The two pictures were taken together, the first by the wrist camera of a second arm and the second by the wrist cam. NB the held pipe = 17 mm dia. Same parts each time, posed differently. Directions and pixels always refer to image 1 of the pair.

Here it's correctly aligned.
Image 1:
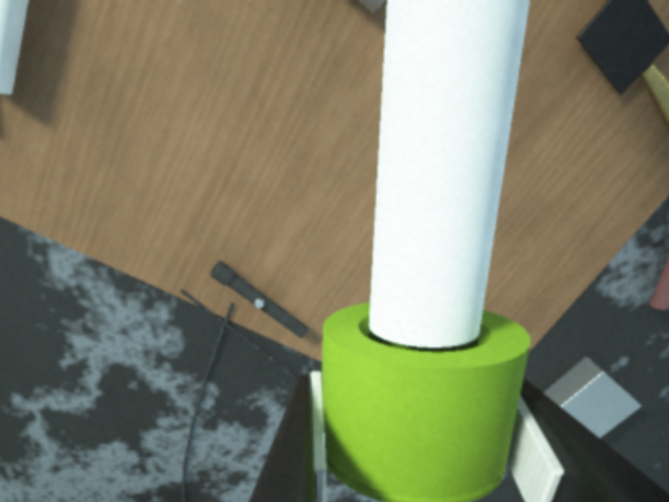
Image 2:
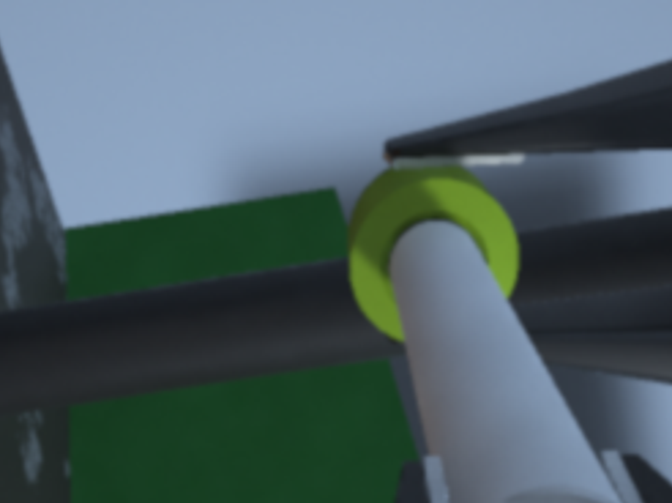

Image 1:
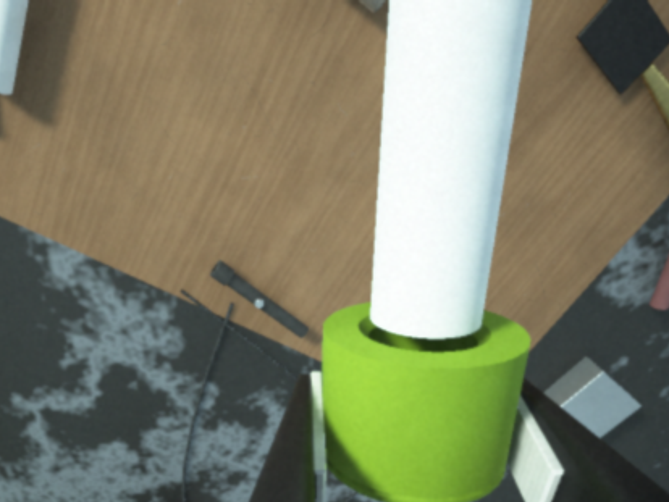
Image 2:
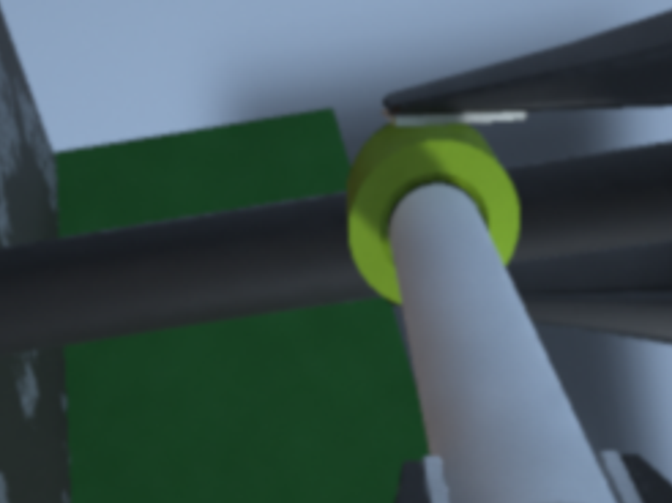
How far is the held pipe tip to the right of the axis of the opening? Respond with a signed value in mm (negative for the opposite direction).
0
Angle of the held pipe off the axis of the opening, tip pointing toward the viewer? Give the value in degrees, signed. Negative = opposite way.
0
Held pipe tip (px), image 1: (424, 319)
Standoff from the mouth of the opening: 2 mm

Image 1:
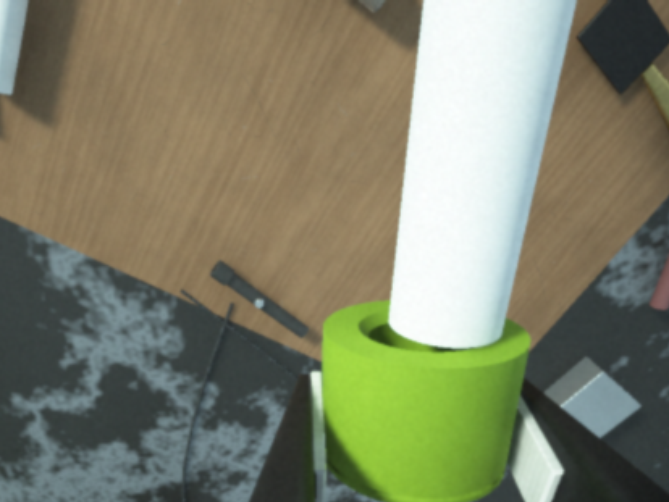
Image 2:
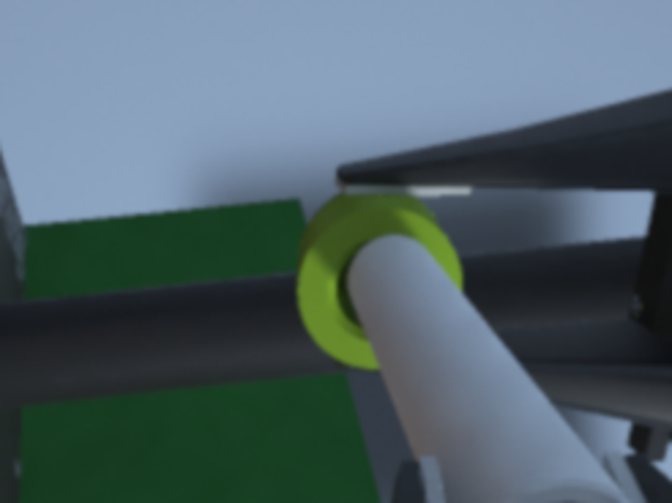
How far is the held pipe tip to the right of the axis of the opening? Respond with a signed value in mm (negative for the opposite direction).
3
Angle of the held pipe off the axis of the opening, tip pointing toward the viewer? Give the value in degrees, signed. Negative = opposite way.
-3
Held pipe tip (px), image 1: (444, 324)
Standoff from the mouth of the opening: 1 mm

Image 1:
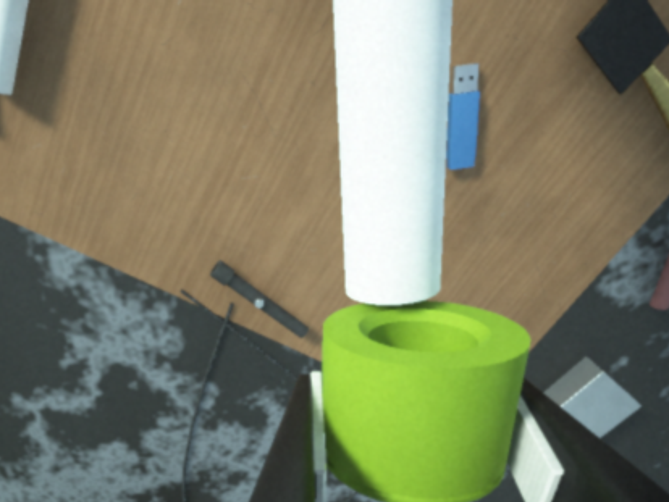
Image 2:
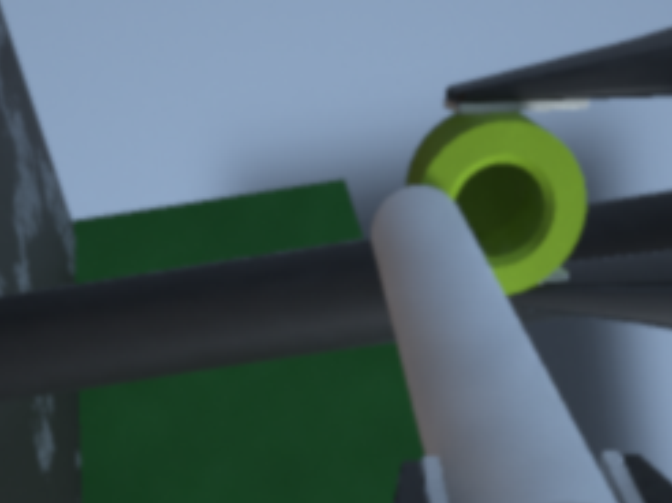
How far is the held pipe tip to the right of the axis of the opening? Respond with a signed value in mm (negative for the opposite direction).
-6
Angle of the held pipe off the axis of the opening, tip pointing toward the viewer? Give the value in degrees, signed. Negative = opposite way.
-3
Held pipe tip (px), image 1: (392, 288)
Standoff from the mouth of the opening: 2 mm
